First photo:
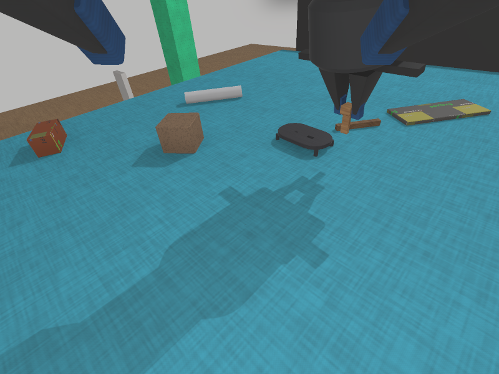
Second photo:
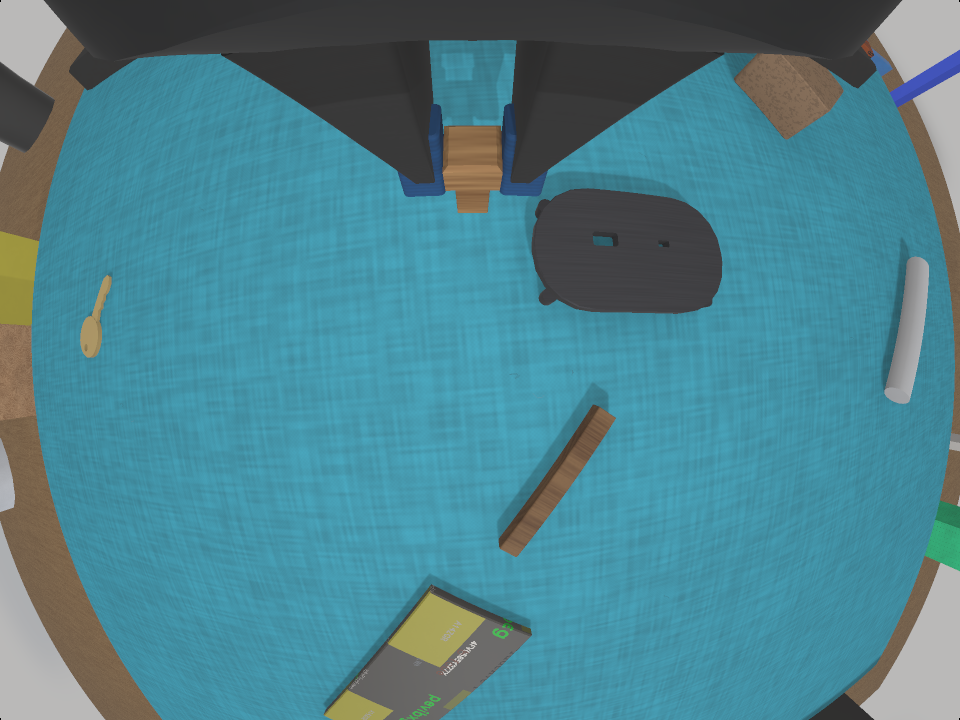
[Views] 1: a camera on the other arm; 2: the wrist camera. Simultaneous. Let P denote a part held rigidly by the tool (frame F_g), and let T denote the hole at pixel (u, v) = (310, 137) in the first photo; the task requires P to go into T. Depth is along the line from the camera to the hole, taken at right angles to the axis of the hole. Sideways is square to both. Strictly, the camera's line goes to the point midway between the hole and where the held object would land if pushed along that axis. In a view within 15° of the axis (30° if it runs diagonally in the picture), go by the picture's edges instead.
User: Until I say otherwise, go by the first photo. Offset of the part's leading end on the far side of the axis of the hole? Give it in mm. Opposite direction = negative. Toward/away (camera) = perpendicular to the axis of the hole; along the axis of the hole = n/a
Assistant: -23.7
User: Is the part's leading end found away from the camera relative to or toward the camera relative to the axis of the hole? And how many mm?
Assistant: toward, 23.7 mm
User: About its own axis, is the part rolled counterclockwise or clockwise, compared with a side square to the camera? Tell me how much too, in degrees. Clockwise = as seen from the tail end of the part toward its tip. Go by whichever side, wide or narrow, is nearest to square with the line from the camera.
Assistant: Can't tell exactly from this view: probably between 50 degrees clockwise and 9 degrees counterclockwise. I'd look again from closer, or from another side.
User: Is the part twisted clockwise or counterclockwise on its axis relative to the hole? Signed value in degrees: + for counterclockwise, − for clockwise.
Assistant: -1
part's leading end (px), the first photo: (344, 132)
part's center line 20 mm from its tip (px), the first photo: (347, 114)
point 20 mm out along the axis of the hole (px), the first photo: (311, 121)
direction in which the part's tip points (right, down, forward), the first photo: [0.07, 0.78, 0.62]
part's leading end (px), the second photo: (472, 207)
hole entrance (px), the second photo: (605, 238)
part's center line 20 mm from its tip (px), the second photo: (472, 170)
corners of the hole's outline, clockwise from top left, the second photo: (592, 231), (617, 233), (618, 246), (593, 245)
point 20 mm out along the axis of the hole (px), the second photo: (629, 217)
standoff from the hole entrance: 20.0 mm
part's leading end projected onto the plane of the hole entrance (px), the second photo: (472, 231)
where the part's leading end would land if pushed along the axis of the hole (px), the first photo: (341, 149)
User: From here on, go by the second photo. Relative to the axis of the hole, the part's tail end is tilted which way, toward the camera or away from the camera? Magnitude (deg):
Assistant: 0 degrees
